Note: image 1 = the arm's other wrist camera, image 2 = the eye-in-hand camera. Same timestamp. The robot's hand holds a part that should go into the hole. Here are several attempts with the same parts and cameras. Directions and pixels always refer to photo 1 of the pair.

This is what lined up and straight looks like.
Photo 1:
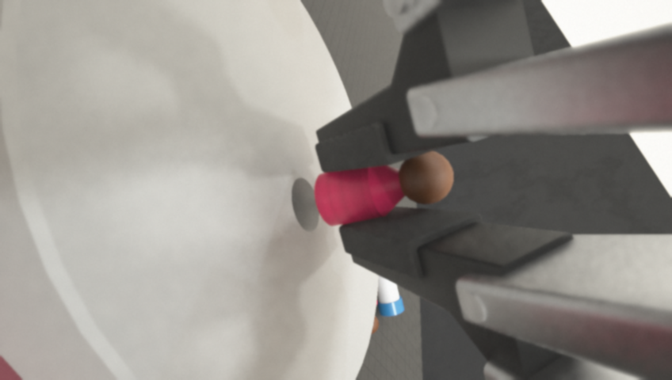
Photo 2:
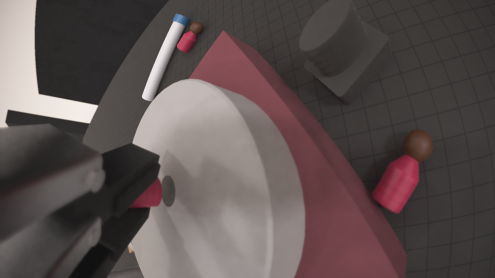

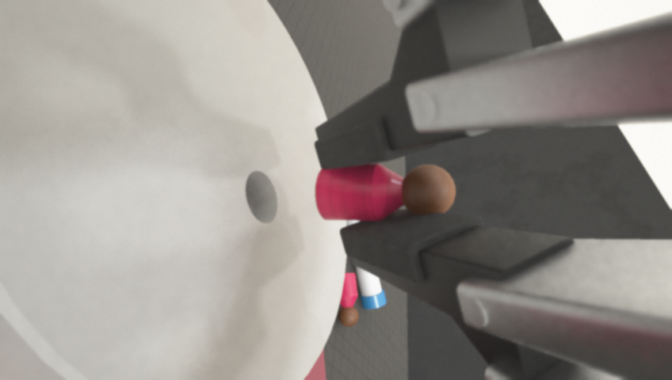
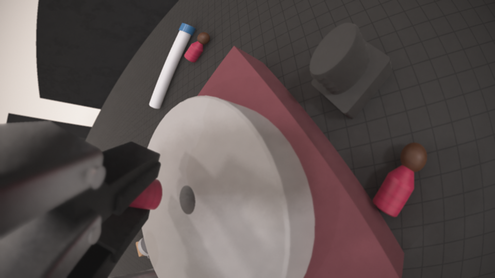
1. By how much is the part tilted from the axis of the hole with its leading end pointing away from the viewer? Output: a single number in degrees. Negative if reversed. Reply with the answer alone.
-1.6

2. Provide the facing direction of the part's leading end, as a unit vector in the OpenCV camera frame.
[-0.94, 0.02, 0.34]

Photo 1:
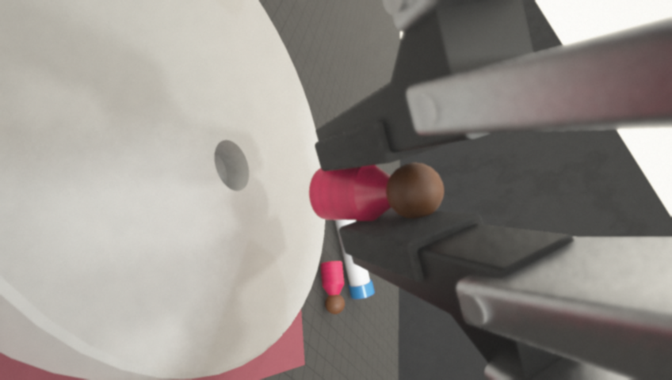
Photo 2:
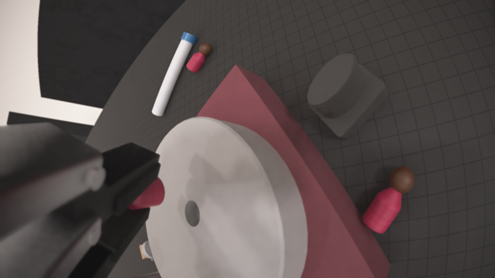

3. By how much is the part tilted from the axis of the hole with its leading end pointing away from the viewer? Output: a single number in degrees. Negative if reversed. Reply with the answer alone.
+16.8

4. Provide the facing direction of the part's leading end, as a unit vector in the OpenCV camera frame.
[-0.79, 0.02, 0.62]
